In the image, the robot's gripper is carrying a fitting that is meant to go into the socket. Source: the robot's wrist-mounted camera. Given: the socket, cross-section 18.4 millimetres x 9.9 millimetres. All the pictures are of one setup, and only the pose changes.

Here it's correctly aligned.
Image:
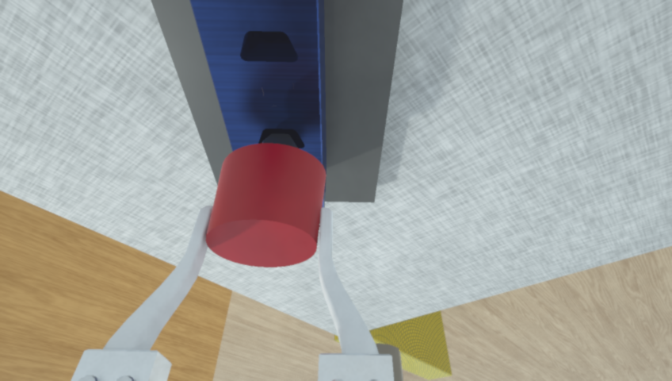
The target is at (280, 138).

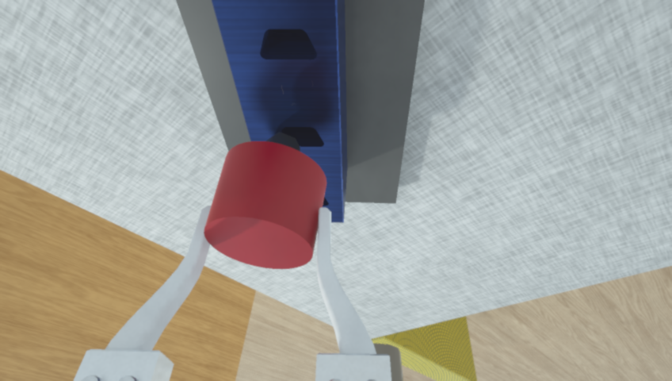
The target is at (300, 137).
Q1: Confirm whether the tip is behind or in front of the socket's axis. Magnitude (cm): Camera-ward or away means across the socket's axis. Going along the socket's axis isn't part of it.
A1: Behind, 0.18 cm

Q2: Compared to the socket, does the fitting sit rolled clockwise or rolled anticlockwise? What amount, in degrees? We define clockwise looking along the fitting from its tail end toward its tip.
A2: Clockwise, 28 degrees

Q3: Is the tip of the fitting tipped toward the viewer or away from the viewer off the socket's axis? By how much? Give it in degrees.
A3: 0 degrees

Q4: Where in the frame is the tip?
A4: (285, 139)

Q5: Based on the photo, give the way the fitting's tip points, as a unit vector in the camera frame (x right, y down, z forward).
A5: [0.06, -0.75, 0.65]

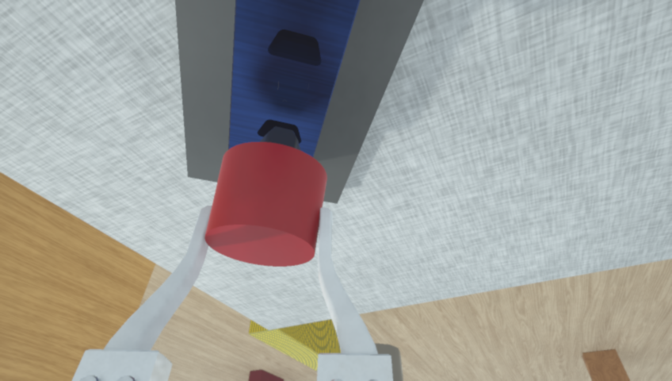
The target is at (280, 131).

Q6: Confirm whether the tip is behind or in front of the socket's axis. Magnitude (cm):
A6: In front, 0.64 cm

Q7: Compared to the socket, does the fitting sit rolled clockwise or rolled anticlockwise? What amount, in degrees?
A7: Clockwise, 1 degree

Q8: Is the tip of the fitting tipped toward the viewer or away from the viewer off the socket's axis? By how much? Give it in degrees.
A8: Toward, 5 degrees

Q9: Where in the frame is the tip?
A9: (283, 133)

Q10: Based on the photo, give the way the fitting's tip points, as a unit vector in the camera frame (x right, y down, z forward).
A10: [0.05, -0.81, 0.58]

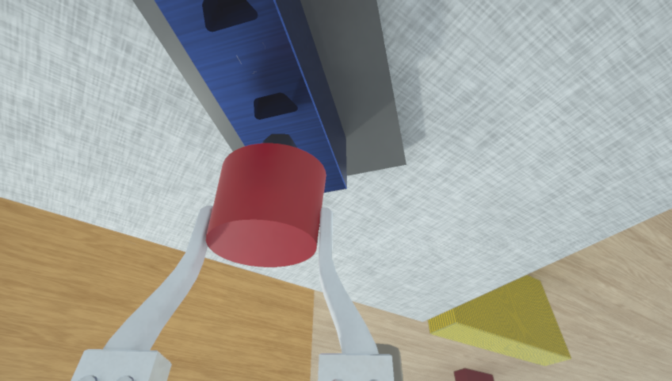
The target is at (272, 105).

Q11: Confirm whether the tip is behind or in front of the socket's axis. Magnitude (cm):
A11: Behind, 0.65 cm

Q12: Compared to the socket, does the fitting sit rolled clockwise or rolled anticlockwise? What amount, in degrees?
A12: Clockwise, 16 degrees

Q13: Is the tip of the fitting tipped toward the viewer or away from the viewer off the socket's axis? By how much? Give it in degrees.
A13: Toward, 1 degree

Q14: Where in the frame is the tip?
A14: (280, 138)

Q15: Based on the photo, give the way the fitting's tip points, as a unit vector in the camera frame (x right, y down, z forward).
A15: [0.01, -0.76, 0.65]

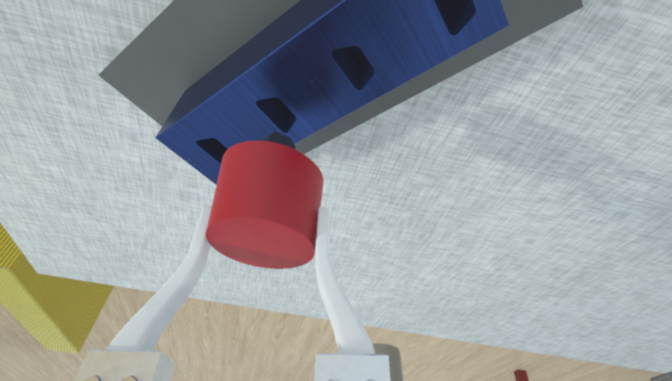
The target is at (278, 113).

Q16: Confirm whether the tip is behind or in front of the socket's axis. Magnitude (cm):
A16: Behind, 0.22 cm

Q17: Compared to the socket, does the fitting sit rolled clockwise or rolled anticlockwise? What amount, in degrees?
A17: Anticlockwise, 25 degrees

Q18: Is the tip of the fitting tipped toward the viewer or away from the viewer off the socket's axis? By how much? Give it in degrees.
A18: Toward, 1 degree

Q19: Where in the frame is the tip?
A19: (280, 138)

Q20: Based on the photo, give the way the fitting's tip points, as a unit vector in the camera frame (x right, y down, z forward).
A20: [0.01, -0.76, 0.65]

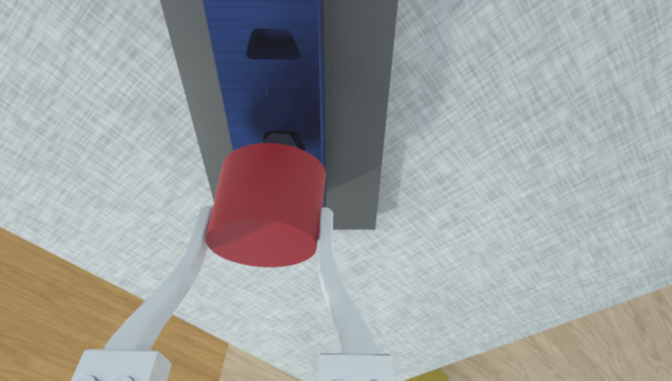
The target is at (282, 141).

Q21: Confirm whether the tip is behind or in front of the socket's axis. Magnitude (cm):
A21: In front, 0.24 cm

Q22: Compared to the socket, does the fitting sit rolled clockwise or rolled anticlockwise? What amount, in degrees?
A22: 0 degrees

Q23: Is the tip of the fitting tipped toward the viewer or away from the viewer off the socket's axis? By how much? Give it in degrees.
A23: Toward, 11 degrees

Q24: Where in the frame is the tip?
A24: (280, 138)

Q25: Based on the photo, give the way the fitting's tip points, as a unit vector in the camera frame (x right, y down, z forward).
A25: [0.01, -0.76, 0.65]

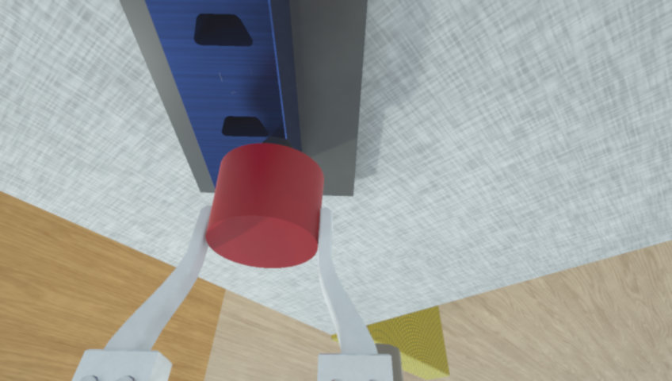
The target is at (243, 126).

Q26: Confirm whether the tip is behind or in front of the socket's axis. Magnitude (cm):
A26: Behind, 0.15 cm

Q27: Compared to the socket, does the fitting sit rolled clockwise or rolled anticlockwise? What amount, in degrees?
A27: Clockwise, 14 degrees

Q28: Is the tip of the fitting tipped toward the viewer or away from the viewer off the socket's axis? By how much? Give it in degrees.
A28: Away, 4 degrees

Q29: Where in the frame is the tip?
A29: (278, 142)

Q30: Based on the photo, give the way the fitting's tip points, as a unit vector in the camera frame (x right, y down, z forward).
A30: [-0.02, -0.72, 0.69]
